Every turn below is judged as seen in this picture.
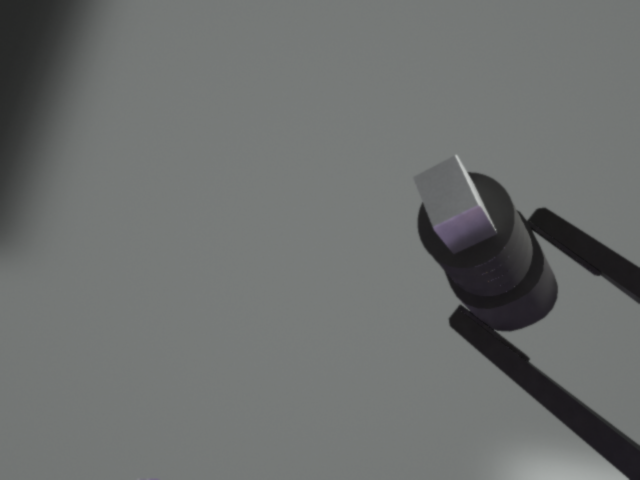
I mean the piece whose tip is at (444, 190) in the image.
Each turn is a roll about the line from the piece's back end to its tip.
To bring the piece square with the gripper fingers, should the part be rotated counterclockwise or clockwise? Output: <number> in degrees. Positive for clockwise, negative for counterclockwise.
-27.0
